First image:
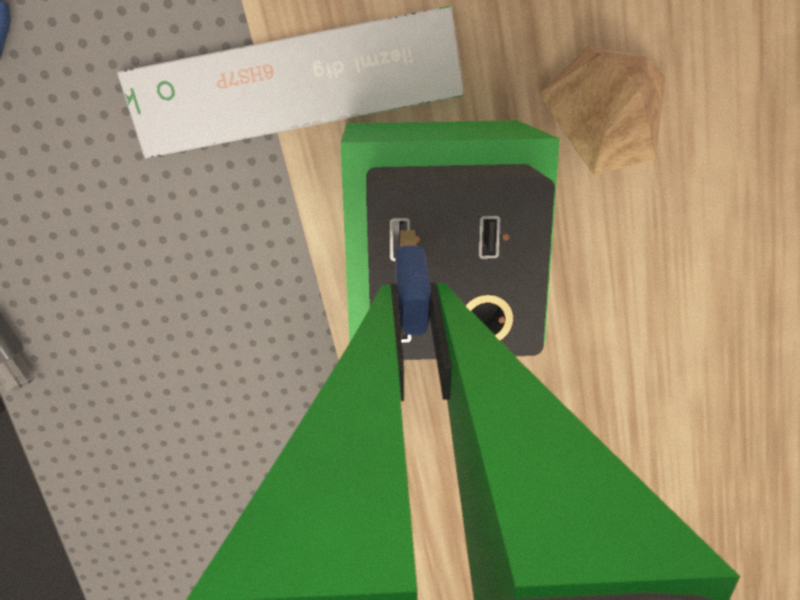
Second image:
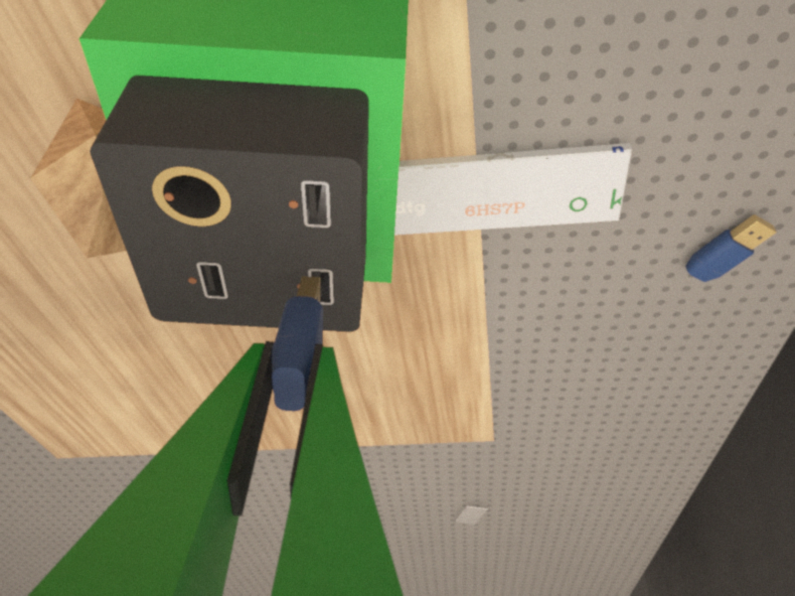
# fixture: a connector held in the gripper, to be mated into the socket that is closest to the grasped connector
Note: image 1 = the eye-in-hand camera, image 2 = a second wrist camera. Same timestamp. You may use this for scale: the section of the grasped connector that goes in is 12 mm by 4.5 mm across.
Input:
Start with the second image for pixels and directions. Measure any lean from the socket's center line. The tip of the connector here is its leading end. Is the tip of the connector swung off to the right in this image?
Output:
Yes.
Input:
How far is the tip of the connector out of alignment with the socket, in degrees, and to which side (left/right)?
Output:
2 degrees, right
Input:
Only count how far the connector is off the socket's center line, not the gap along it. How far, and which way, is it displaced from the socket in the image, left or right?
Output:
2.1 mm left
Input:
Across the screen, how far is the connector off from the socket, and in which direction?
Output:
2.1 mm to the left
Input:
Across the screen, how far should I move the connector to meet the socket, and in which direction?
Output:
2.1 mm to the right
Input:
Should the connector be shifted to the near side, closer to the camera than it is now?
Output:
No
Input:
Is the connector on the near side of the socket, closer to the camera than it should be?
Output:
Yes
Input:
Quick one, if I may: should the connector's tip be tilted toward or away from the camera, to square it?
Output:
Toward
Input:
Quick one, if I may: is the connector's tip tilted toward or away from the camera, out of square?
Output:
Away
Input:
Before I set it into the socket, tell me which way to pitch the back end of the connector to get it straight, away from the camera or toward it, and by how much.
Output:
Away from the camera by 15°
